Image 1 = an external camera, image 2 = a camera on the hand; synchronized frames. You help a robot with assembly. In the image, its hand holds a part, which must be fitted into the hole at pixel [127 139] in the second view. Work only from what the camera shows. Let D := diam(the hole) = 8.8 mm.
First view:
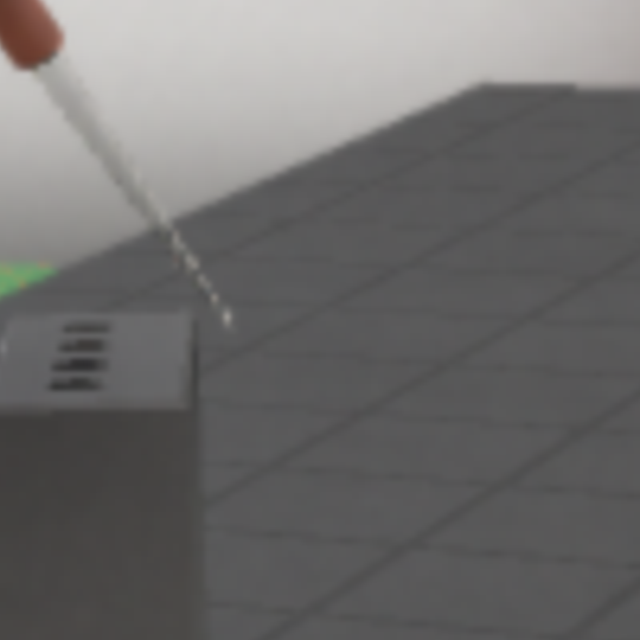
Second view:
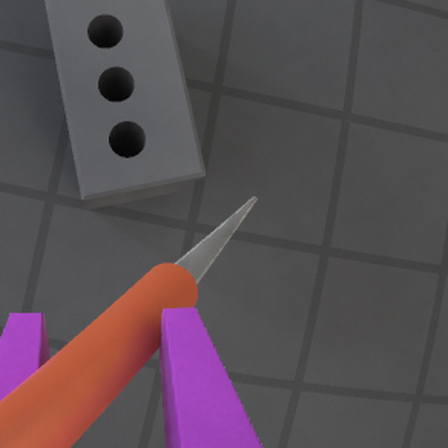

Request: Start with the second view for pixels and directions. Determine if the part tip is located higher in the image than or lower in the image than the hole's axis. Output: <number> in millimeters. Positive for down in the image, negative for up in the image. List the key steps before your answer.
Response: Tip at (254, 198), hole at (127, 139)
Gap along the axis ≈ 11.9 mm
Pushed straight in, it lands at (243, 201)
Its miss has a component of 63.2 px down in the image
Scale that way ≈ 4.22 px/mm
Offset = 63.2 / 4.22 = 15.0 mm
=> 15.0
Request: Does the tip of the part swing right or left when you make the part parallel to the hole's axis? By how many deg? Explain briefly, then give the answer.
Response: Tip at (254, 198)
50 mm back along its center line: (174, 285)
If it were straight, that would be at (328, 182)
The difference has a component of 145.2 px left
At about 6.47 px/mm, that's 145.2 / 6.47 = 22.4 mm
Its back end leans asin(22.4 / 50) = 27° that way, so its tip points right
=> 27° left
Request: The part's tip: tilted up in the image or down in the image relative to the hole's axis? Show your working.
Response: Tip at (254, 198)
50 mm back along its center line: (174, 285)
If it were straight, that would be at (328, 182)
The difference has a component of 100.0 px down in the image
At about 6.64 px/mm, that's 100.0 / 6.64 = 15.1 mm
Its back end leans asin(15.1 / 50) = 18° that way, so its tip points up in the image
=> Up
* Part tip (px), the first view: (233, 331)
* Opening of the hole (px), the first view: (75, 385)
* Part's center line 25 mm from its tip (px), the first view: (140, 196)
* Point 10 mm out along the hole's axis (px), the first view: (73, 319)
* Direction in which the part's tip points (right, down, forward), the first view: [0.55, 0.78, 0.30]
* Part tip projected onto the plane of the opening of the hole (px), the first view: (236, 412)
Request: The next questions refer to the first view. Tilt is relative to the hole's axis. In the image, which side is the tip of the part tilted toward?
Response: Right
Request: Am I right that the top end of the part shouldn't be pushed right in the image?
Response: No
